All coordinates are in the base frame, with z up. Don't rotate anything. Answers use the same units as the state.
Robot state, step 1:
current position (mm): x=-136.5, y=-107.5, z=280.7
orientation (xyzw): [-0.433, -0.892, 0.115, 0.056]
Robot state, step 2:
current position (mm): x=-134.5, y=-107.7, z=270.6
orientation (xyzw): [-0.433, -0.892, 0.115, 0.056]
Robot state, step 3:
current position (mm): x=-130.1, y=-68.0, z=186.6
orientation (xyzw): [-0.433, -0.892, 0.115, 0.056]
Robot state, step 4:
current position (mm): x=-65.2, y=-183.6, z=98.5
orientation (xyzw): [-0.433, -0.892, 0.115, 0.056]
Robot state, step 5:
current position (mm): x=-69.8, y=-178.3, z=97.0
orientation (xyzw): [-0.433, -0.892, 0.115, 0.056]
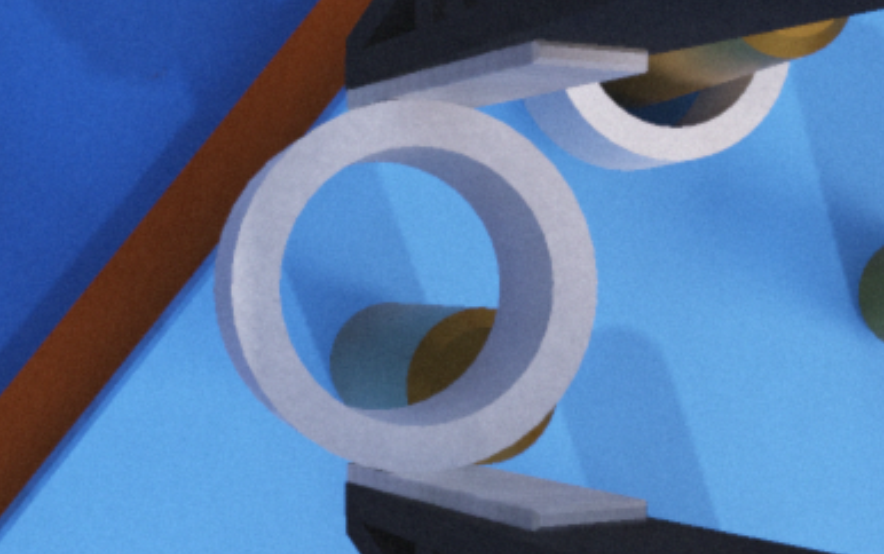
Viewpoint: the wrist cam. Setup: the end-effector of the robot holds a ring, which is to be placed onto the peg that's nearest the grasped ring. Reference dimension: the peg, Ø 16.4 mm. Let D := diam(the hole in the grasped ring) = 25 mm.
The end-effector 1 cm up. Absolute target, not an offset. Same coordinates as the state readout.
x=-69.8, y=-178.3, z=107.0
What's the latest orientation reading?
[-0.433, -0.892, 0.115, 0.056]
